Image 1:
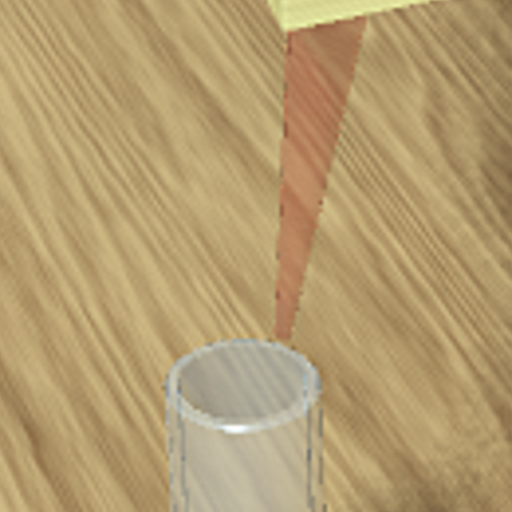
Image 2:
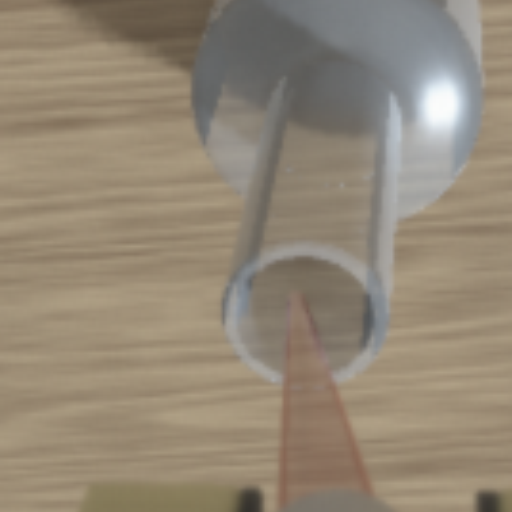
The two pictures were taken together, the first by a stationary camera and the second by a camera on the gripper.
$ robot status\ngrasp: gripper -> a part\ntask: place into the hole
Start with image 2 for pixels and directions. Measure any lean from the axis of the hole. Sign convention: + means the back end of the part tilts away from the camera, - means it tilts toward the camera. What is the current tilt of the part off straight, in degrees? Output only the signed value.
-8

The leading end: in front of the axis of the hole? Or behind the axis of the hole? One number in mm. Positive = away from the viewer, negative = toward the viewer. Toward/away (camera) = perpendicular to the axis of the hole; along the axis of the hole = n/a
-4.3

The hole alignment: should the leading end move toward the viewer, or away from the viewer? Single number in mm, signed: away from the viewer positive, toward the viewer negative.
4.3

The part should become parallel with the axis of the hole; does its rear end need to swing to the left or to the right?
Left
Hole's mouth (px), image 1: (242, 381)
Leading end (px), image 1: (282, 335)
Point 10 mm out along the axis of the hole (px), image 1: (238, 298)
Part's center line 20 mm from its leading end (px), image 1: (303, 180)
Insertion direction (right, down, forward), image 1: [0.09, 0.91, 0.42]
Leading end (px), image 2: (296, 300)
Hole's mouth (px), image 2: (304, 318)
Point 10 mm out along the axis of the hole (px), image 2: (296, 374)
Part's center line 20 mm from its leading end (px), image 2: (310, 397)
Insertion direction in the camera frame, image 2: [0.01, -0.38, 0.92]
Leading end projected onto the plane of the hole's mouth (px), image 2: (300, 276)
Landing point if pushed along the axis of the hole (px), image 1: (284, 372)
